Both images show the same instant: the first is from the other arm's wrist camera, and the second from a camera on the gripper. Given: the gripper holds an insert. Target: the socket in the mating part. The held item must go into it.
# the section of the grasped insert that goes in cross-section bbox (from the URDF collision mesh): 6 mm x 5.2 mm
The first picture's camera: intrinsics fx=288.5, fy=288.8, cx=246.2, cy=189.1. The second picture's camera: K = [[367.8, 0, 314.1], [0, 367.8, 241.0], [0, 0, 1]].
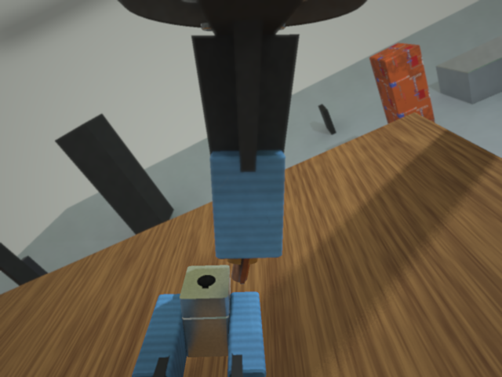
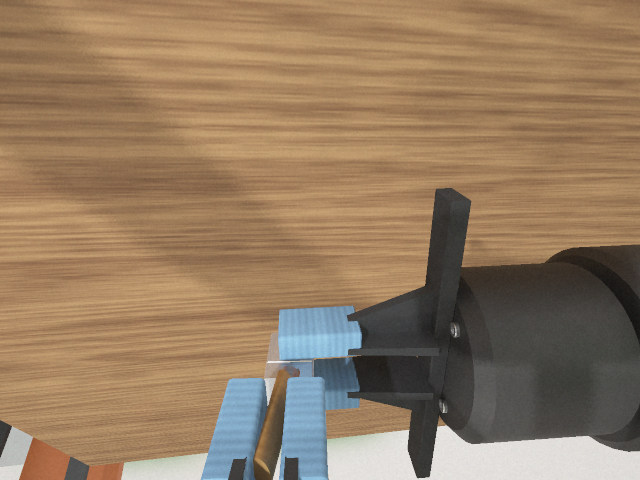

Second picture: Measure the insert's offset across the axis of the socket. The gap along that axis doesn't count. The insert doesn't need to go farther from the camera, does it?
Yes, it does.

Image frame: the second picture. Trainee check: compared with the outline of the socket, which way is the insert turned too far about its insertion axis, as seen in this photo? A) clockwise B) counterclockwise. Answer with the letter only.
B

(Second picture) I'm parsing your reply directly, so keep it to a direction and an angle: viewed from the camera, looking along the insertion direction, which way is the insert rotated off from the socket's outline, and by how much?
counterclockwise 17°

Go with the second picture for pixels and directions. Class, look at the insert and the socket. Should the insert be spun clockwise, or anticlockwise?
clockwise

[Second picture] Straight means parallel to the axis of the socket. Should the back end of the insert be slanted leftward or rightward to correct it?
It should be slanted rightward.

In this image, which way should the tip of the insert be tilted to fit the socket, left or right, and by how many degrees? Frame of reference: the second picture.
Left, 6 degrees

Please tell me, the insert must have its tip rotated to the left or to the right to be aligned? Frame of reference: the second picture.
To the left.

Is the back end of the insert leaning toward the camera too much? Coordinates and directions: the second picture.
Yes
